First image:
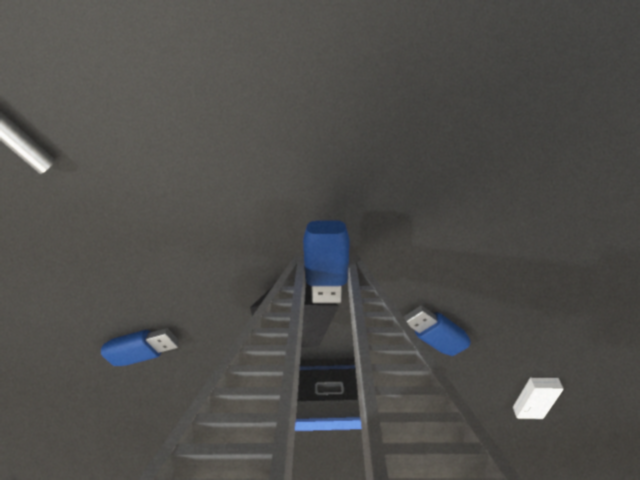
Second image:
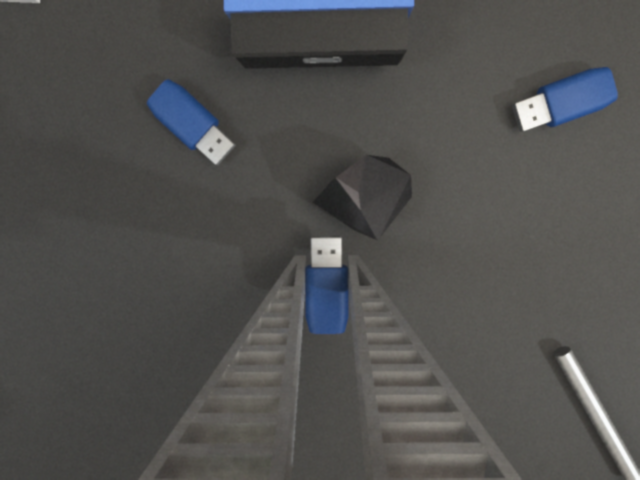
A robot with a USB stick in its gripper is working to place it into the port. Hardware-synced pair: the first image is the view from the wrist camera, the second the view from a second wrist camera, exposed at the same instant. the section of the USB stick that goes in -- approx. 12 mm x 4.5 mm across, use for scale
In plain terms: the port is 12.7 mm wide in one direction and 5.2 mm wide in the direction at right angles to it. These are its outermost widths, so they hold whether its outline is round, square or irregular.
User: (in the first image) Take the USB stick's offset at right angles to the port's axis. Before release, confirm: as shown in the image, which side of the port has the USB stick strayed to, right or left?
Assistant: Left

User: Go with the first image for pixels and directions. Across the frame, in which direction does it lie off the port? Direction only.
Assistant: left
